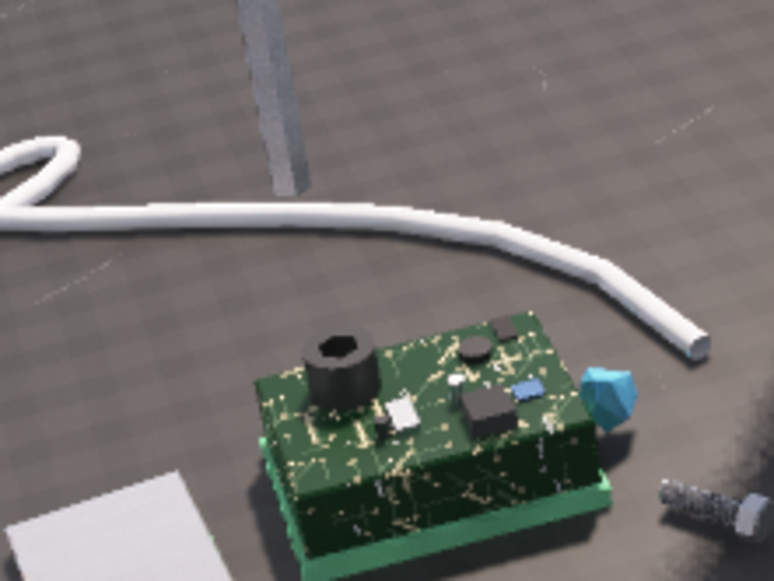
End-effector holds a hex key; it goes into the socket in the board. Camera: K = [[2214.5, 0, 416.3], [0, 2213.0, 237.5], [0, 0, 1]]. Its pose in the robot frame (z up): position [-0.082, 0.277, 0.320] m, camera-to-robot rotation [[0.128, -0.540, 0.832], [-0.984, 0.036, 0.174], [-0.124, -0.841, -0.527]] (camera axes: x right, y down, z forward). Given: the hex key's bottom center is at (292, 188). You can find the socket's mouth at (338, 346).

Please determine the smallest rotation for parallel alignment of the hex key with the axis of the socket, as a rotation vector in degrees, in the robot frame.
[1, 0, 0]

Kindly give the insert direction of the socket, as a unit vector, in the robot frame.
[0.00, 0.00, -1.00]

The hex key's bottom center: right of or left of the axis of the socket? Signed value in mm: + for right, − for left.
-3.9

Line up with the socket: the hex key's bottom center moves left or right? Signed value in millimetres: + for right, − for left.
3.9

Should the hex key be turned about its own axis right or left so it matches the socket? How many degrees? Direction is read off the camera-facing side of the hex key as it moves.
Hard to tell from this view: probably between 21° left and 15° right. A closer look or another angle would help.

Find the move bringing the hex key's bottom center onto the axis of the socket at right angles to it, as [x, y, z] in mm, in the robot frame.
[0.3, -4.0, 0.0]

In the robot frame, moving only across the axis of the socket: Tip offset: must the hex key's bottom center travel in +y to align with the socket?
no
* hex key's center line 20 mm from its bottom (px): (277, 108)
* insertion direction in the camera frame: [0.12, 0.84, 0.53]
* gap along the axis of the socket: 42.7 mm
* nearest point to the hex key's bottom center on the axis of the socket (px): (310, 186)
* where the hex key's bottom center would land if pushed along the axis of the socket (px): (321, 348)
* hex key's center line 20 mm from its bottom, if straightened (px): (277, 107)
